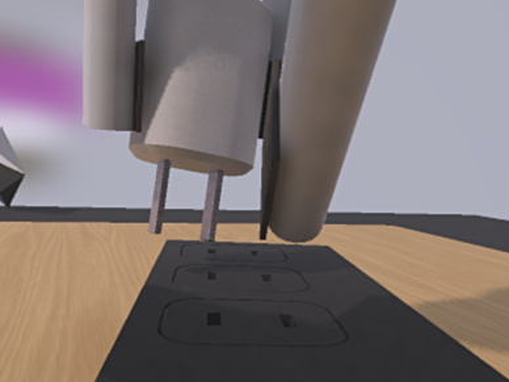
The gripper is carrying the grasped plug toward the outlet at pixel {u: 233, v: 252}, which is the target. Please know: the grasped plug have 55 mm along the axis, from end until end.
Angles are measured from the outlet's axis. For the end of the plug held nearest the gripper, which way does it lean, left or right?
right
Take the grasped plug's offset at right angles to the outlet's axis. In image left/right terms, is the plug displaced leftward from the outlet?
Yes
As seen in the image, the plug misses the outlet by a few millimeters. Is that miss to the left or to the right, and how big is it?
To the left, 14 mm
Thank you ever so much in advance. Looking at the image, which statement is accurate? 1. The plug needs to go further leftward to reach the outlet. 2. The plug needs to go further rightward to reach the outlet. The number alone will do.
2
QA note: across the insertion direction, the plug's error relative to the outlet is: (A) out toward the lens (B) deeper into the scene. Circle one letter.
A
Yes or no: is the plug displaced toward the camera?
Yes
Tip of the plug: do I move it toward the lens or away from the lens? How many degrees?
Away from the lens, 9.1°
